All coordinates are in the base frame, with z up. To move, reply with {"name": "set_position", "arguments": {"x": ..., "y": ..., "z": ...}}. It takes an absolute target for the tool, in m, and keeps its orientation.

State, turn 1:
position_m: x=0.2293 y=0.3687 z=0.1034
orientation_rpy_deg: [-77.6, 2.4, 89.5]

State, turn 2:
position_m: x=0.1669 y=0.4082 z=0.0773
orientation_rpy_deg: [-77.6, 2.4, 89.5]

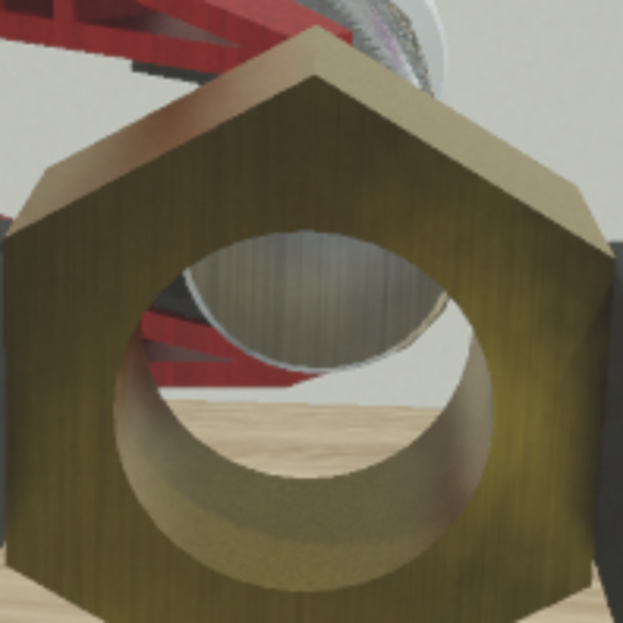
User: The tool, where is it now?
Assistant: x=0.1669 y=0.4082 z=0.0773
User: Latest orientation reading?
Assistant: [-77.6, 2.4, 89.5]
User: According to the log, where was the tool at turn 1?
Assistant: x=0.2293 y=0.3687 z=0.1034
